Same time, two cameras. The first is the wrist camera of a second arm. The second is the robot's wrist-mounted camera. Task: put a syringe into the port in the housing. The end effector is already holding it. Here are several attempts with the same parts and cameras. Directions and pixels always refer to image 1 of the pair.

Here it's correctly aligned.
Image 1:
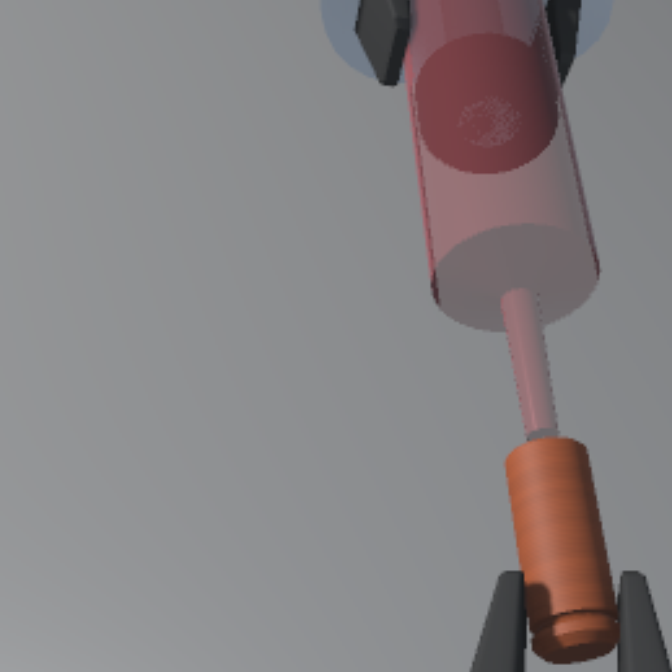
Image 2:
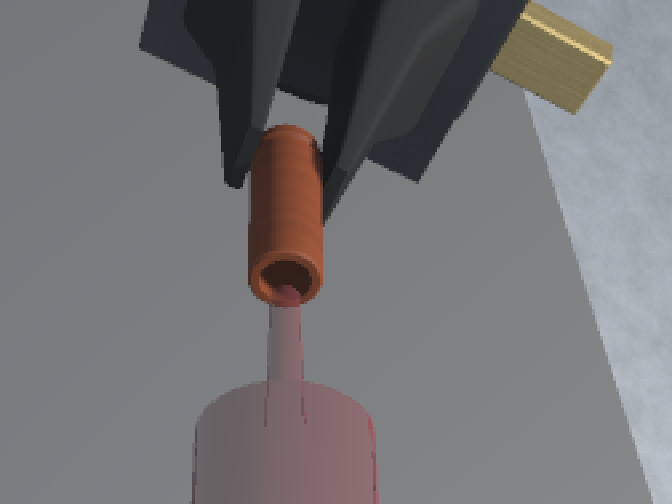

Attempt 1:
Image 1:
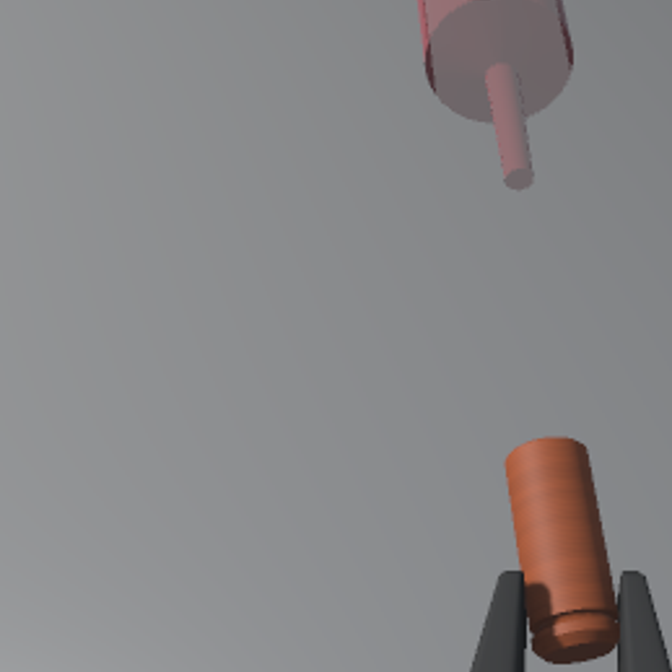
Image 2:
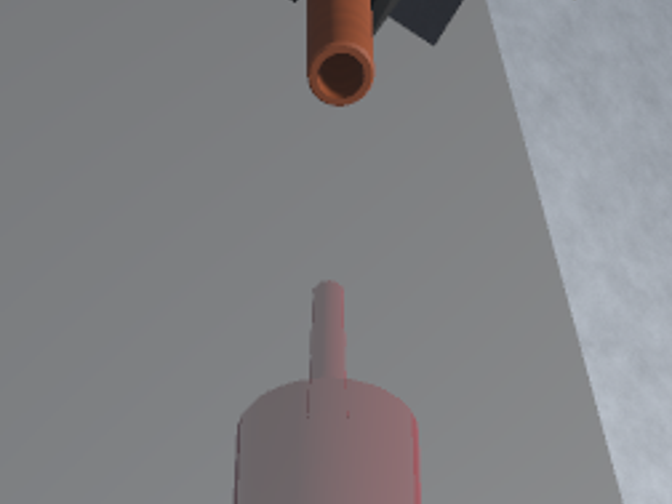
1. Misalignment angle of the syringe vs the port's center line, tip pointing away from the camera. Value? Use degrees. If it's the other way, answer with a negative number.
-1.3
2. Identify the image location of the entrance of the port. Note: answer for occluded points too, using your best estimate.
[546, 455]

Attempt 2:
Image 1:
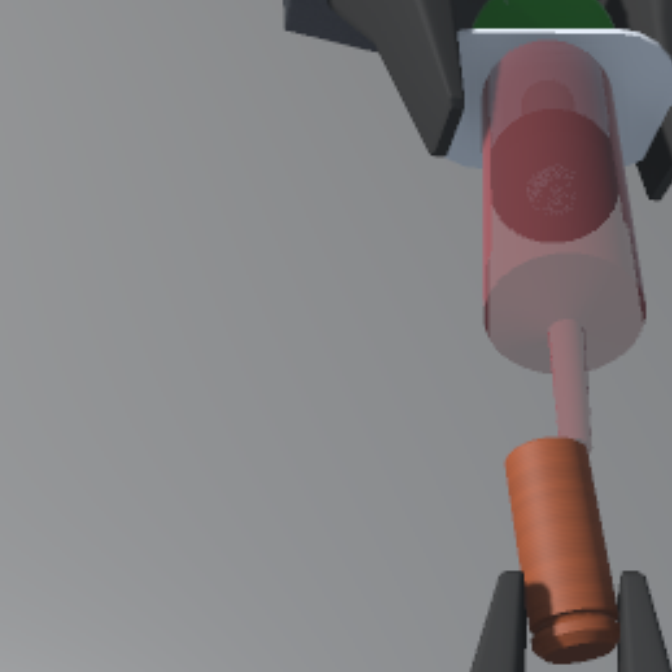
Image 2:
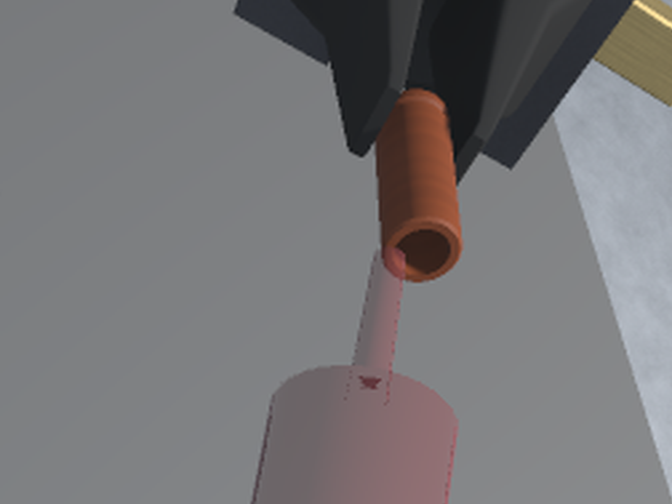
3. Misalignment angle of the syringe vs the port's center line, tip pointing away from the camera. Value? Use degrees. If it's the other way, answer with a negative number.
-12.0
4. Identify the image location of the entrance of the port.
[546, 455]
